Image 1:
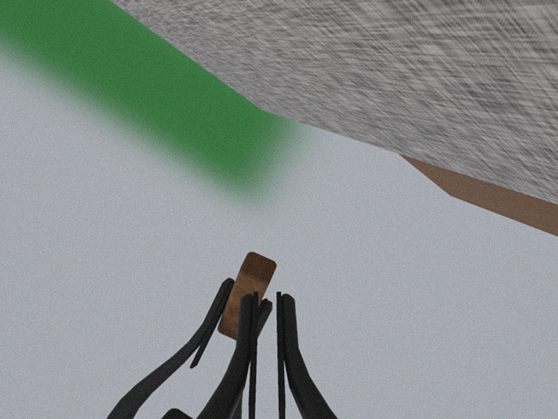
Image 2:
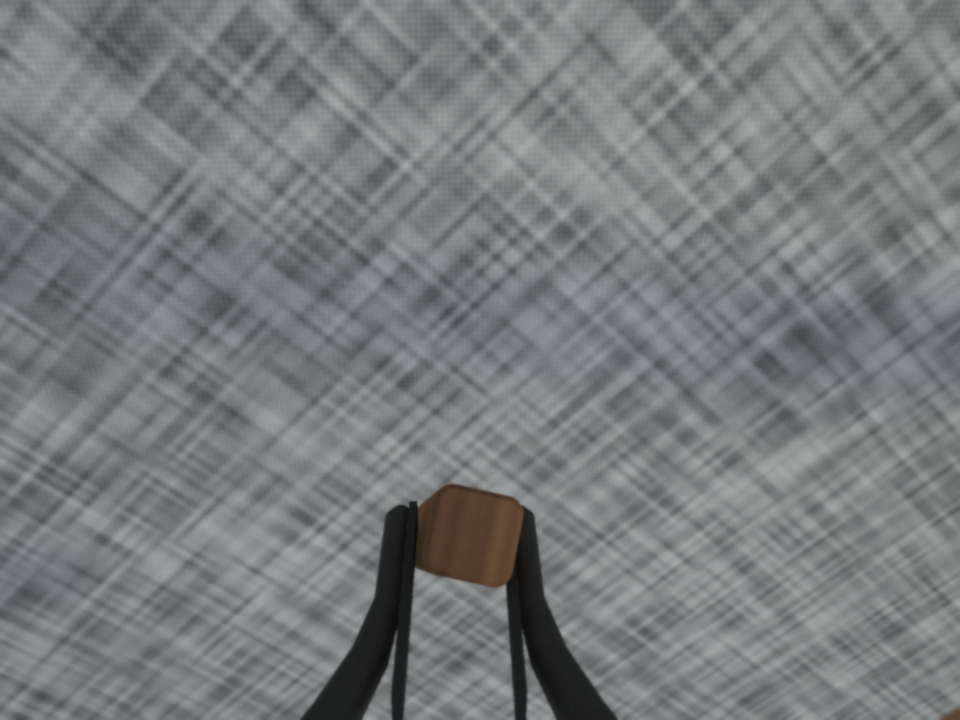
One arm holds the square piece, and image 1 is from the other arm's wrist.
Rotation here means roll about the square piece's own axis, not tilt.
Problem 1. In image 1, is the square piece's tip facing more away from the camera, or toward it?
Toward

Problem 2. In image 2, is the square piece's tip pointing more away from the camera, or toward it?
Away

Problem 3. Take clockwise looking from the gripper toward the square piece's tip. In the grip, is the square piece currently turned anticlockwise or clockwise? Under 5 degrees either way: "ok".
Clockwise
